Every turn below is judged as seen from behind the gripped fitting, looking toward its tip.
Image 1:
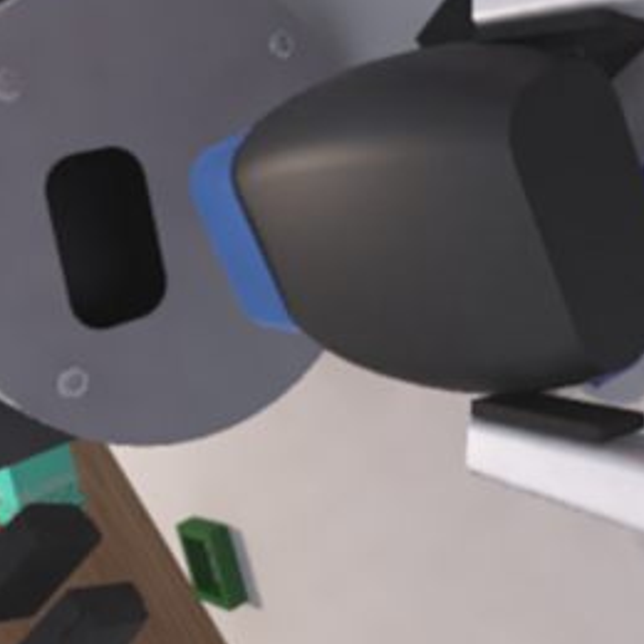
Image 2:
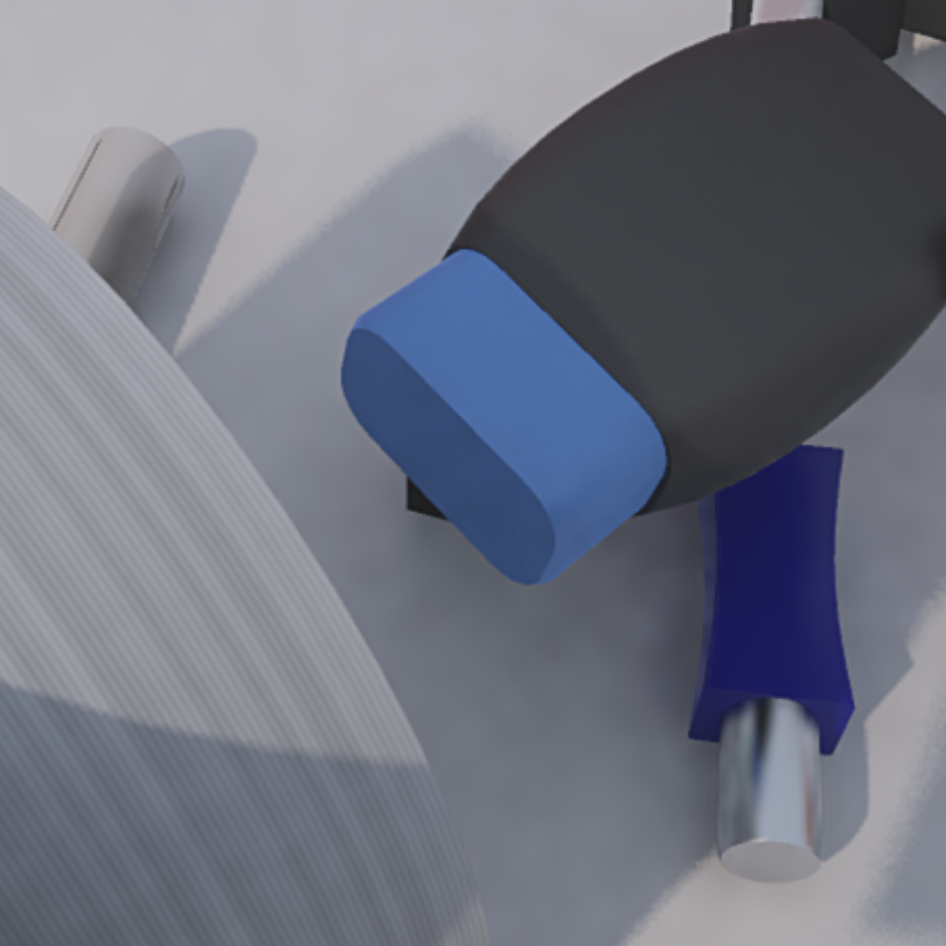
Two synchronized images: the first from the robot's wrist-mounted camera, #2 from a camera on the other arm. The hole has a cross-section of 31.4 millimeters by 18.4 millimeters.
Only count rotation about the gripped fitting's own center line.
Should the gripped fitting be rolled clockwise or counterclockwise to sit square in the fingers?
clockwise
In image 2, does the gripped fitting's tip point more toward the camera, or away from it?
toward
